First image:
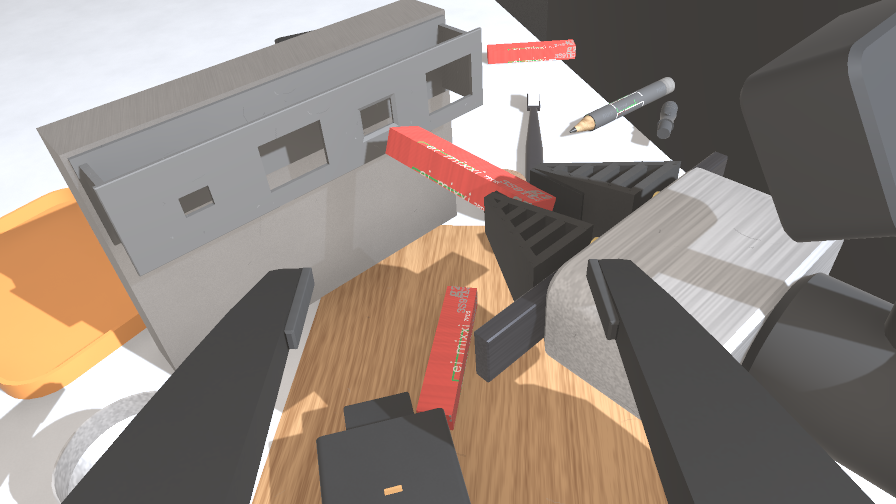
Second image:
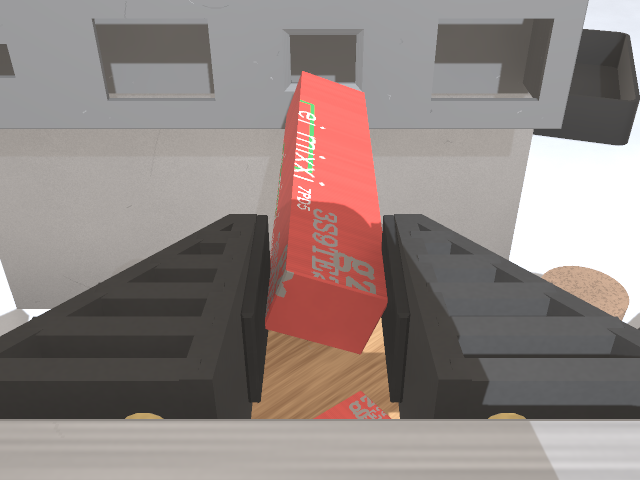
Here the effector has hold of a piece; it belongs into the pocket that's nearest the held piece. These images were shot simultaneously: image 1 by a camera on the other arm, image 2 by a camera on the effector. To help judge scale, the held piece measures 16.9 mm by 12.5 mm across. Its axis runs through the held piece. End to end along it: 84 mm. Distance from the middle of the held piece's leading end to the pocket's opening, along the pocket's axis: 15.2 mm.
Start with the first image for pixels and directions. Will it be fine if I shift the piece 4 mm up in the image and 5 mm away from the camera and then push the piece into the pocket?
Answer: Not yet. That move goes the wrong way. Roll the piece 20.1 degrees counterclockwise, as seen from its rear end. Move the piece 4 mm up in the image and 5 mm towards the camera. Then slide it straight in.
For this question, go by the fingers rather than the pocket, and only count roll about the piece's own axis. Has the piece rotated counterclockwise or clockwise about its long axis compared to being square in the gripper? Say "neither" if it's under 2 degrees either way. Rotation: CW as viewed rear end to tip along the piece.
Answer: clockwise
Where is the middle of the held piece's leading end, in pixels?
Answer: (401, 139)
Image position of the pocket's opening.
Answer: (378, 117)
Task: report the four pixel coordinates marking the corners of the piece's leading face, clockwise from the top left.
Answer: (389, 127), (417, 125), (412, 150), (384, 153)
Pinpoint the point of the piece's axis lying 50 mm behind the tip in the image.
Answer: (476, 180)
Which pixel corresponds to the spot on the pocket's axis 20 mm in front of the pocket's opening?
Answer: (405, 132)
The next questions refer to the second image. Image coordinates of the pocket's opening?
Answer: (323, 61)
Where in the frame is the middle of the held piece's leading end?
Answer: (325, 102)
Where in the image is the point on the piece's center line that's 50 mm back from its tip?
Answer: (325, 201)
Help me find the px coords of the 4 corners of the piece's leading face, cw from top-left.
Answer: (302, 70), (364, 92), (346, 133), (286, 113)
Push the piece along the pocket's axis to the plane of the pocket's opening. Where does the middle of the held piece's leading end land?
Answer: (325, 81)
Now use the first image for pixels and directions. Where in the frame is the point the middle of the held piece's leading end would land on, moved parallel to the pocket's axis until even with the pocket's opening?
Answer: (381, 128)
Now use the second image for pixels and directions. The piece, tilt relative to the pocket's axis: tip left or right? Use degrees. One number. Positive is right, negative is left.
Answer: 0.0
